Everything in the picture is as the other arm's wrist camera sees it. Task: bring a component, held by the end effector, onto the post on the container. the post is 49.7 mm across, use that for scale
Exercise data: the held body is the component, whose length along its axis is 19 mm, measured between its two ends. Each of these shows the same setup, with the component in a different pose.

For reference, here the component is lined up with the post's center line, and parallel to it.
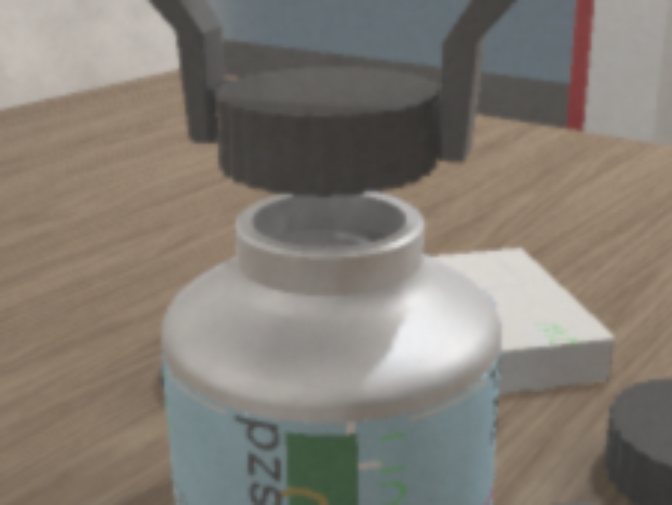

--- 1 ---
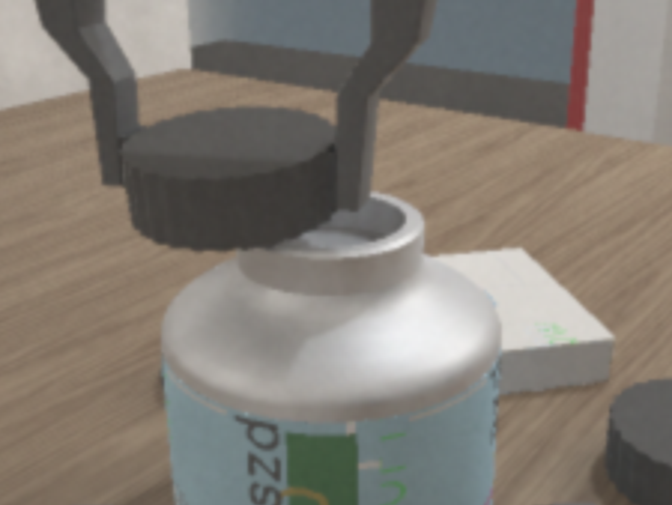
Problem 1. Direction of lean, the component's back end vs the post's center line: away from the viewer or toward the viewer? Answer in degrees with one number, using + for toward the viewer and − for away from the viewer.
4
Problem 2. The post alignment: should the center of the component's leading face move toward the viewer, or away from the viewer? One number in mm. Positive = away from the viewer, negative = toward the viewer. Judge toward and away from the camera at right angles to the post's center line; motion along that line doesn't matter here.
-5.7
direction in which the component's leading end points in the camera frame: [0.06, 0.91, 0.41]

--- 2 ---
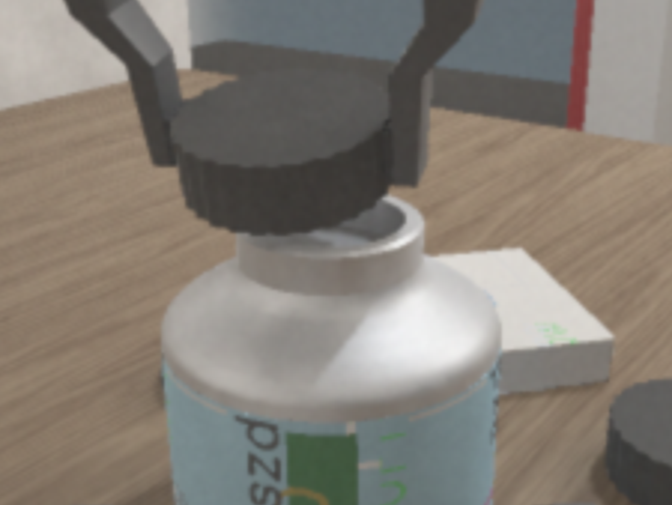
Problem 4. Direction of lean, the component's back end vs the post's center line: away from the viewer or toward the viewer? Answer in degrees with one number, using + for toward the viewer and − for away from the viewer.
11
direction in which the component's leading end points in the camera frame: [0.09, 0.85, 0.53]

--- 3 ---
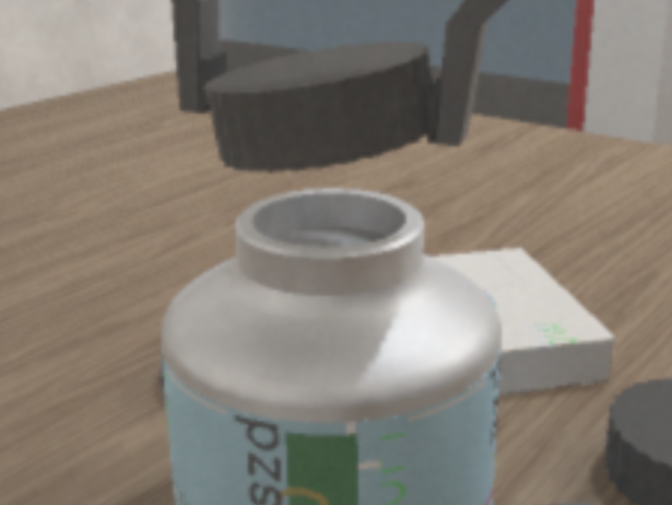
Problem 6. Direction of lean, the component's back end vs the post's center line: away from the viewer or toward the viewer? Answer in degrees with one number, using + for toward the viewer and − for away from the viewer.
-2
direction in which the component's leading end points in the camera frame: [0.17, 0.94, 0.30]
